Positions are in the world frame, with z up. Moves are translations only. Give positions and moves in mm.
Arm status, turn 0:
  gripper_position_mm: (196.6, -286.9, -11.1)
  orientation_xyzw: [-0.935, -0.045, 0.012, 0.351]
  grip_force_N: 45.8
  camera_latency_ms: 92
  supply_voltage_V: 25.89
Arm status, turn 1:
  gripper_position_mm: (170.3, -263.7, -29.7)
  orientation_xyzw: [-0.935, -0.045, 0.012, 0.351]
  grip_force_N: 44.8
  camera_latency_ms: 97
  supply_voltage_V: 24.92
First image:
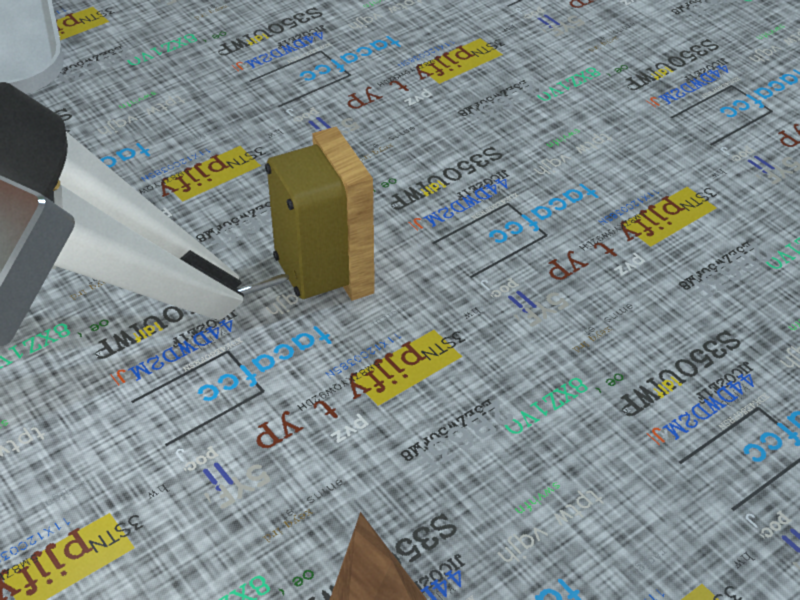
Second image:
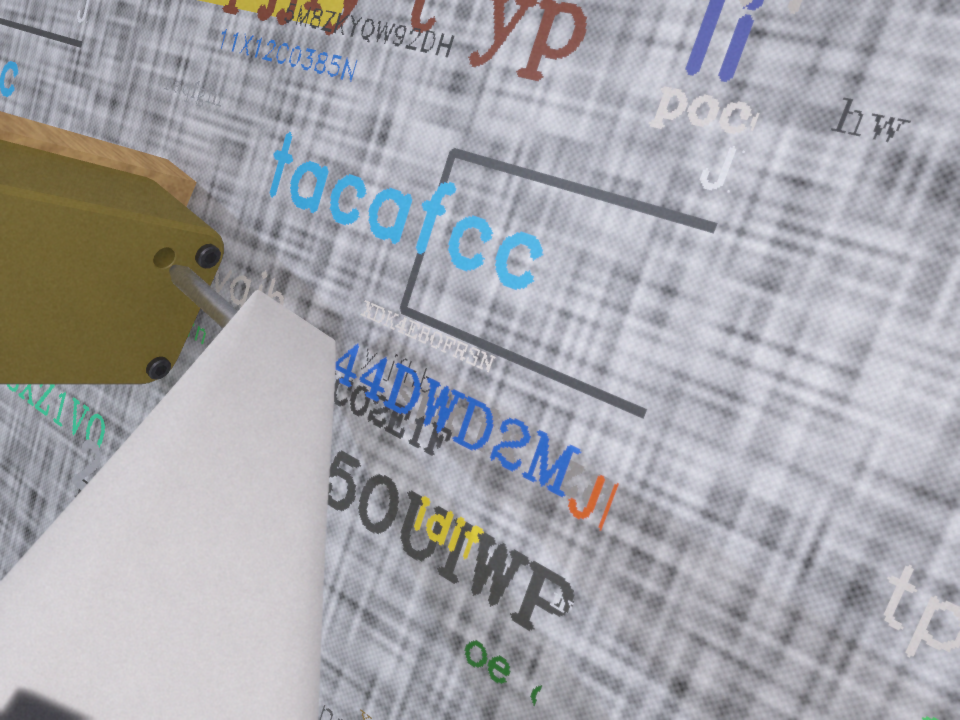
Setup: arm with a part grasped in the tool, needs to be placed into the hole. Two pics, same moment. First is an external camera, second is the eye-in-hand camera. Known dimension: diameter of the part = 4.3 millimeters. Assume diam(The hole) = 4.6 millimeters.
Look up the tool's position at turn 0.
(196.6, -286.9, -11.1)
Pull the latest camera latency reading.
97 ms
